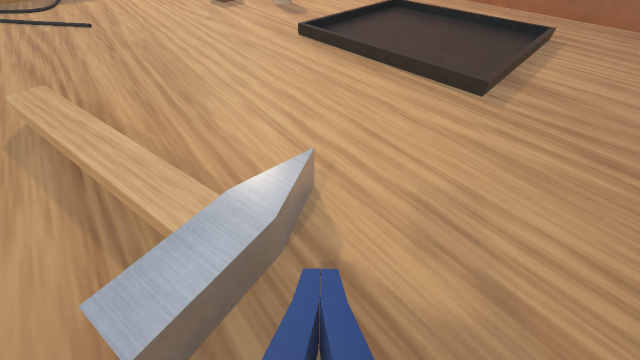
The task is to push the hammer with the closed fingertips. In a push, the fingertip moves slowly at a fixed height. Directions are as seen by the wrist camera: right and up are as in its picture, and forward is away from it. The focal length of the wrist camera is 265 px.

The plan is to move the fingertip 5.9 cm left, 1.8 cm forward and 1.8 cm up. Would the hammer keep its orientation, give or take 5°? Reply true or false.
true
